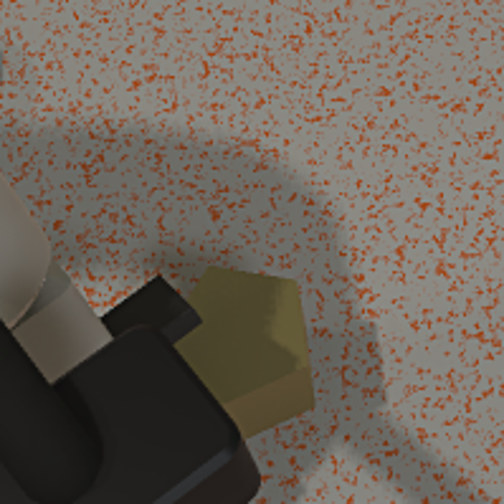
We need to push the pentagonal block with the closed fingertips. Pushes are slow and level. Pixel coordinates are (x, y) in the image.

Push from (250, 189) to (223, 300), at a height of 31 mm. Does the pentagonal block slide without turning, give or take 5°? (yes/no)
no
